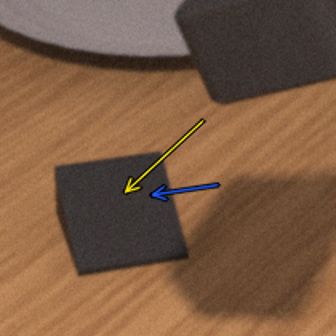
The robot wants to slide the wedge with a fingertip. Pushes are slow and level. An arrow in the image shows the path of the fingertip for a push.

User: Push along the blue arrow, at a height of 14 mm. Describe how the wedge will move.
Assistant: It slides along with almost no turn.
